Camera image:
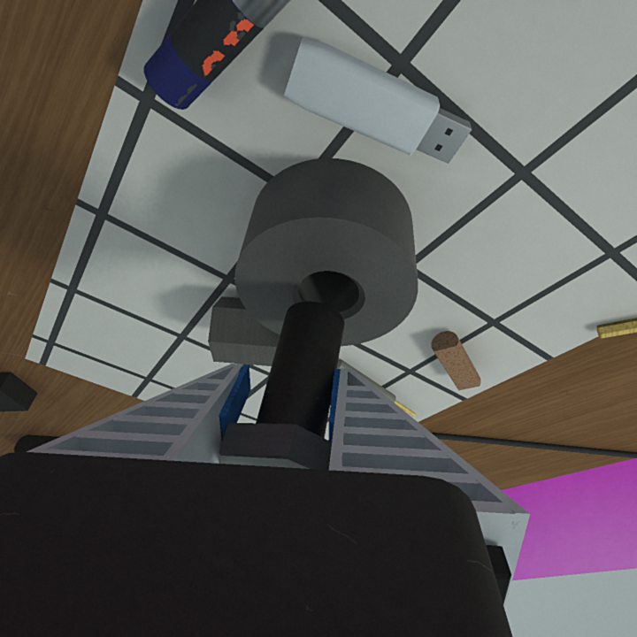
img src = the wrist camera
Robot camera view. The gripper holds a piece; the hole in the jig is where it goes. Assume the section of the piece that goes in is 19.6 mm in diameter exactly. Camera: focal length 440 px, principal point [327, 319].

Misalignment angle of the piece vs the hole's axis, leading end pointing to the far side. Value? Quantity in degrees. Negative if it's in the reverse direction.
-4
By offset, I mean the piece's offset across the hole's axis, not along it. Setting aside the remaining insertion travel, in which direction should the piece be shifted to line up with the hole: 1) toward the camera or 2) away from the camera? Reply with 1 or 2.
1
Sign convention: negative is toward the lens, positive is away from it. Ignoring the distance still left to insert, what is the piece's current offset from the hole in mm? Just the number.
4
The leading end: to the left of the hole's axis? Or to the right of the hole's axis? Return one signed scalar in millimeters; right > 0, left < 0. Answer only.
-4
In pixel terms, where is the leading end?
[315, 320]
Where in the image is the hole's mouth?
[328, 297]
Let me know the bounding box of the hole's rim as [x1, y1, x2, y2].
[297, 275, 358, 317]
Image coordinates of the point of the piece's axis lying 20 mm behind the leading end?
[303, 372]
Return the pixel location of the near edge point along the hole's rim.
[331, 275]
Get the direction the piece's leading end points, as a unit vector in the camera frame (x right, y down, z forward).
[0.16, -0.79, 0.59]
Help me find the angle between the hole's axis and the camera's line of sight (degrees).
47
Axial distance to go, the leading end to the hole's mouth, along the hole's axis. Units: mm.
7 mm
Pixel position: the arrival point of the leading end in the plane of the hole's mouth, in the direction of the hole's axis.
[317, 303]
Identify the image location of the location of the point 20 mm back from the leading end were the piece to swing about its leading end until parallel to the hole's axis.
[309, 370]
